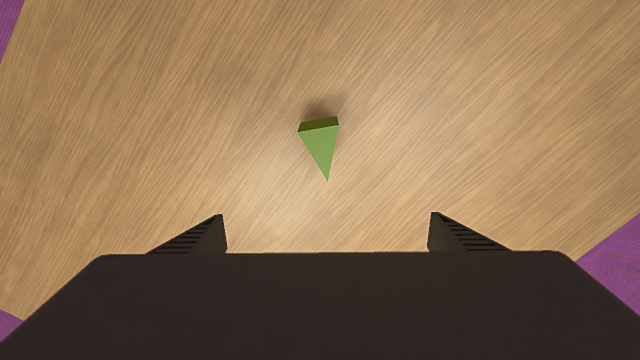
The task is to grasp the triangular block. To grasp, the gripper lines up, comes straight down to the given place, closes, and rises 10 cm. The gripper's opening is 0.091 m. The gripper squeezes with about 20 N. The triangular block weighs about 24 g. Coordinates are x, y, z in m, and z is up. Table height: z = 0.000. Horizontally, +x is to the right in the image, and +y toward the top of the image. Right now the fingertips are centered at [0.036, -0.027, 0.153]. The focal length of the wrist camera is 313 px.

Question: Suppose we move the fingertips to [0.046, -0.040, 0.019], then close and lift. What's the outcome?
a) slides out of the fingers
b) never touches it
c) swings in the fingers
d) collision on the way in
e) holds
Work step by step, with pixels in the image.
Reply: Open fingertips: [283, 162] and [389, 160]
Their height above the table: 0.019 m
Way in: clear.
The fingers overlap it by 0.018 m from their tips.
Width at the pads: 0.014 m
Once gripped, the pads press on it about 20° from head-on.
Weight: about 24 g
Center of mass: [321, 141], 0.018 m horizontally from the middle of where it's gripped
The pads can hold that.
Answer: e
